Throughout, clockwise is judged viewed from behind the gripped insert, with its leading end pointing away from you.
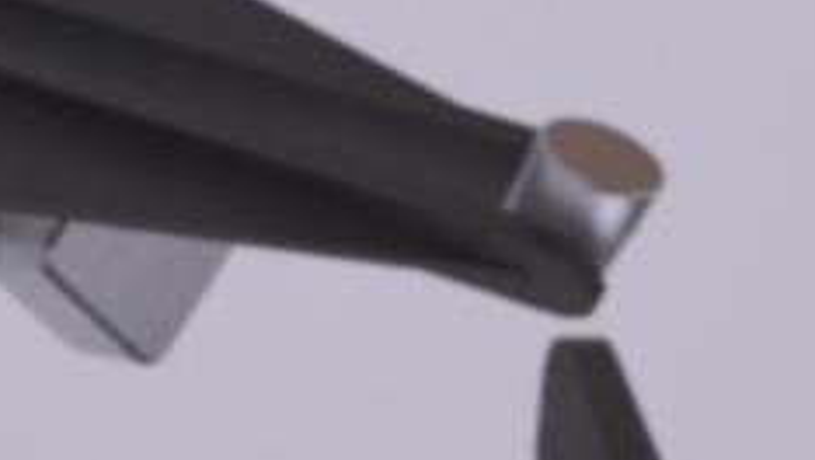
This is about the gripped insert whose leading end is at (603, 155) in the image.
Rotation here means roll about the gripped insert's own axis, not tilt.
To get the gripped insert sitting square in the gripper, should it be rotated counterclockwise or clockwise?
counterclockwise
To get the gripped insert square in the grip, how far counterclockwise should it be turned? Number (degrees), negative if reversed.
4
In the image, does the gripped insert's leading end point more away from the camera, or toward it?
toward
